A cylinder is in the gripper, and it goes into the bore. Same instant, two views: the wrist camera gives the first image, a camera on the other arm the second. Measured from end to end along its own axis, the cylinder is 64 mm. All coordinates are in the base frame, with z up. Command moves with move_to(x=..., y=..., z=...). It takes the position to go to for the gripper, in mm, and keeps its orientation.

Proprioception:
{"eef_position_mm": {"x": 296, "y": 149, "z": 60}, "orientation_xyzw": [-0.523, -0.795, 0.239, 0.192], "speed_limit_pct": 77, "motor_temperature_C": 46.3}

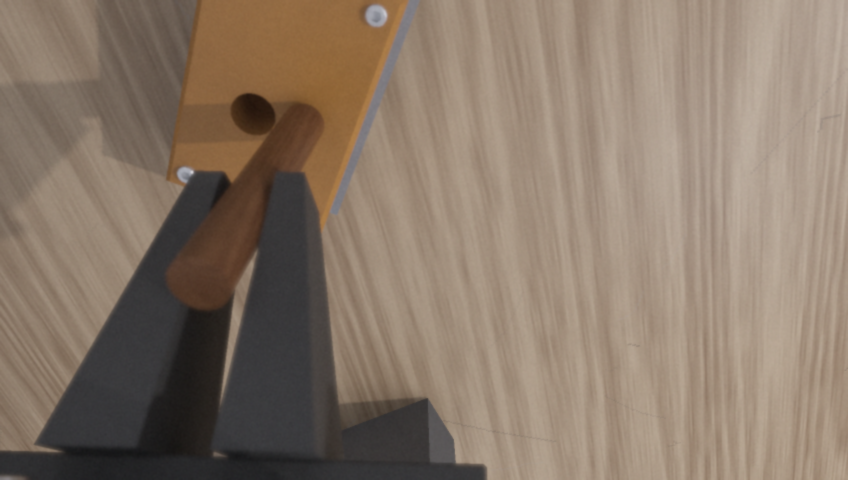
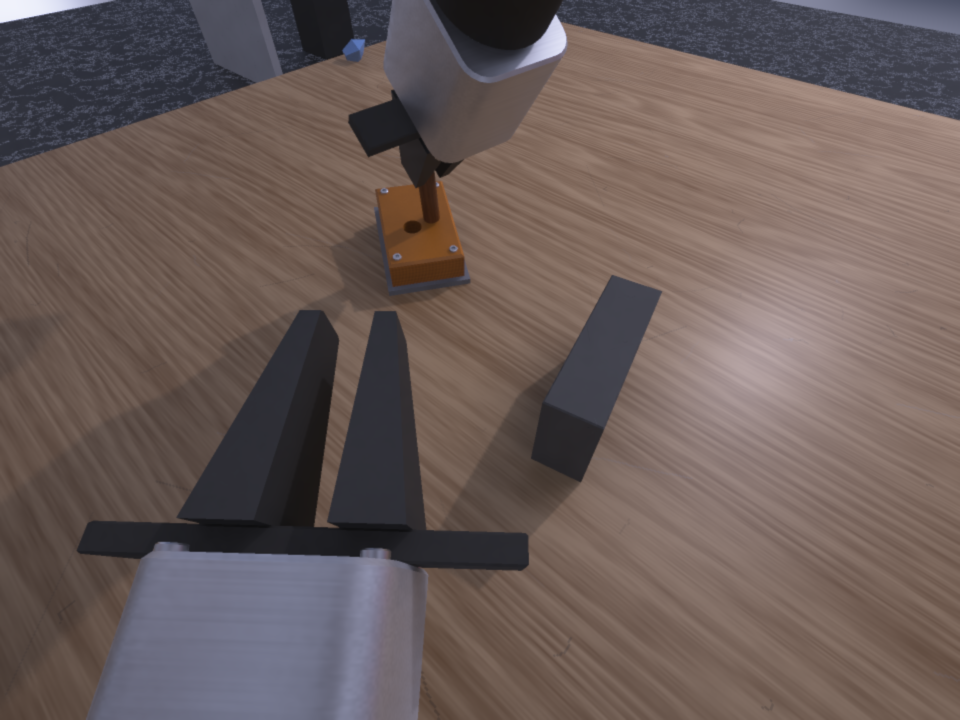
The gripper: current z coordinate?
60 mm
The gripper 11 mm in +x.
move_to(x=307, y=149, z=60)
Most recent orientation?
[-0.523, -0.795, 0.239, 0.192]
